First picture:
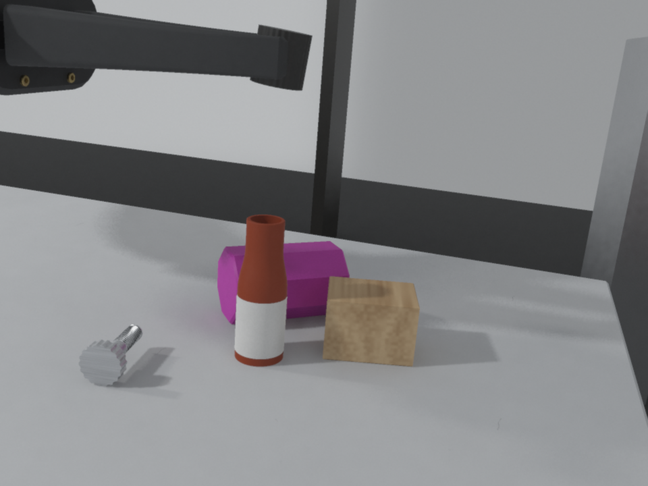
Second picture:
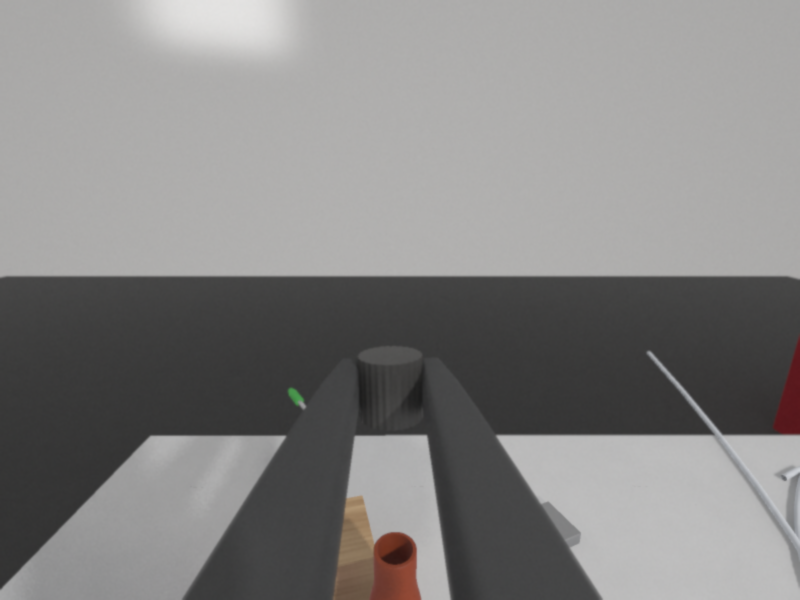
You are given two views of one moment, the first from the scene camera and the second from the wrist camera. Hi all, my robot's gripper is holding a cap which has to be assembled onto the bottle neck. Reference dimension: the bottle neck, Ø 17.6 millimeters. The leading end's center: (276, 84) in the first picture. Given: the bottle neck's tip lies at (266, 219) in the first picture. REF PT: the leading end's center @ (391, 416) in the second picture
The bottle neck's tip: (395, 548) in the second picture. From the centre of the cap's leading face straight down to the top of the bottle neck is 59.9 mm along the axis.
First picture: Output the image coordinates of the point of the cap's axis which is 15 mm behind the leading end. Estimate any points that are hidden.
(282, 49)

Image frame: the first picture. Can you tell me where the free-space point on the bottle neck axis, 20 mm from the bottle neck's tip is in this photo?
(268, 176)

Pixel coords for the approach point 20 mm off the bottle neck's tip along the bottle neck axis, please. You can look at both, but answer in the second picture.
(395, 508)

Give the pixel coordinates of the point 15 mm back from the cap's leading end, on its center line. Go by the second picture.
(390, 376)

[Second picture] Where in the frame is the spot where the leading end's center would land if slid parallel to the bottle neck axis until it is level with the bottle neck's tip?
(392, 546)

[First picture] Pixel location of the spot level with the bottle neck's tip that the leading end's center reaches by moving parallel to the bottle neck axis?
(269, 219)

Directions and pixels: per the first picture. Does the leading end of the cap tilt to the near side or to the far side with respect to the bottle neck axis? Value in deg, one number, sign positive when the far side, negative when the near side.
1

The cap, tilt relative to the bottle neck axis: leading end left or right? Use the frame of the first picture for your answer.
left

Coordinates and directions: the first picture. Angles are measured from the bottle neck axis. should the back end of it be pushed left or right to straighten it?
left

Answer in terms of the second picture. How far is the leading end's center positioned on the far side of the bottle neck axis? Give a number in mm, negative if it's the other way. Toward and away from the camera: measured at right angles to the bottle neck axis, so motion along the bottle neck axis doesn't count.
1.0

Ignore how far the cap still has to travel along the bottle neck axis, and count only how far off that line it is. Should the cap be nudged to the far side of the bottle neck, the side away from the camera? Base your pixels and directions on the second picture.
No
